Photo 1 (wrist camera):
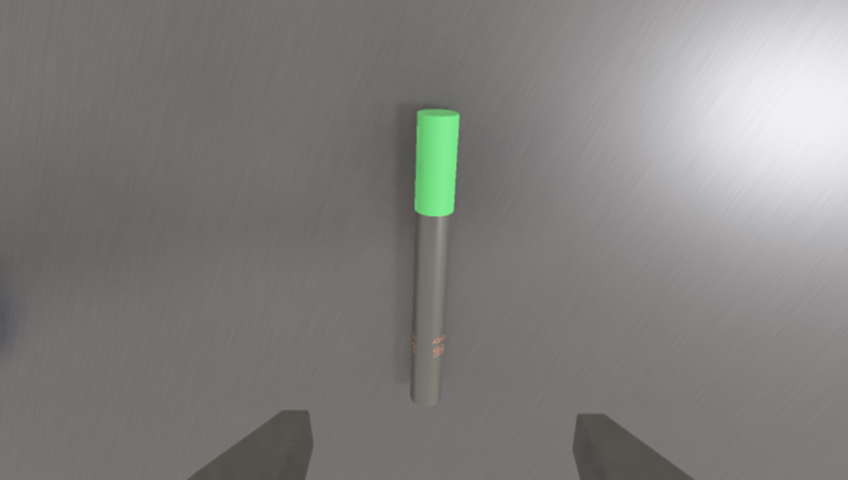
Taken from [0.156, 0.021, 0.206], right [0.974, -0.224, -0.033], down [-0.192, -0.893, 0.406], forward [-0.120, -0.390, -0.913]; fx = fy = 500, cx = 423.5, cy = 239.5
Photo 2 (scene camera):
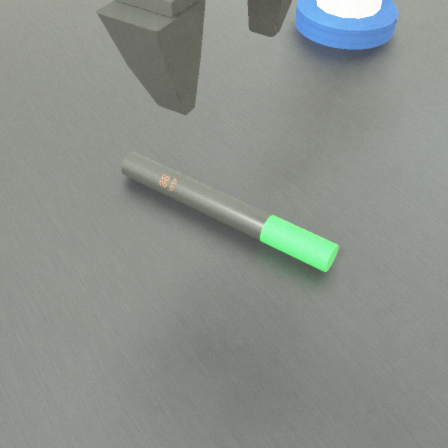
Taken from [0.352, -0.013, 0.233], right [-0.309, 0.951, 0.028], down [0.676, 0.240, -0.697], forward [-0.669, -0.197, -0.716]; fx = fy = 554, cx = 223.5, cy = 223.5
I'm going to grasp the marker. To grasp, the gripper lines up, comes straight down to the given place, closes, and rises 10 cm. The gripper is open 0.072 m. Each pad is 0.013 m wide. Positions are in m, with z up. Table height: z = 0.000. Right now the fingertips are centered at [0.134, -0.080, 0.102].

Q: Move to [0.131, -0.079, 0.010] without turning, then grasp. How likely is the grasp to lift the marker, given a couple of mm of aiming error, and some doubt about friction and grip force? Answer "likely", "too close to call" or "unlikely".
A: too close to call

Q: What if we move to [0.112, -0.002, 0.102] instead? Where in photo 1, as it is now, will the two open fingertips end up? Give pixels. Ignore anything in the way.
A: [108, 178] and [434, 176]

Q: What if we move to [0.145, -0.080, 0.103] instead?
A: [350, 424] and [618, 427]
